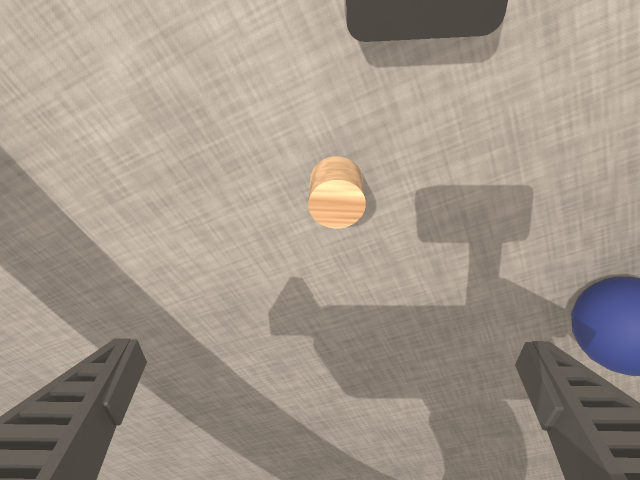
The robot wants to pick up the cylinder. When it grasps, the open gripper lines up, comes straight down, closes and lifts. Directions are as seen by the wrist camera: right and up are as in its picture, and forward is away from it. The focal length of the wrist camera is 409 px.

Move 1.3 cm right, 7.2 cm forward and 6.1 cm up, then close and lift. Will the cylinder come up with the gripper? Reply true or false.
false

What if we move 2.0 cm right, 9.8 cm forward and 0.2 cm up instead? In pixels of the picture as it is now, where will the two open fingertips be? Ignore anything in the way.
[263, 294] and [464, 295]

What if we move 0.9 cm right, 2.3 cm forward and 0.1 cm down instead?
[199, 334] and [511, 336]
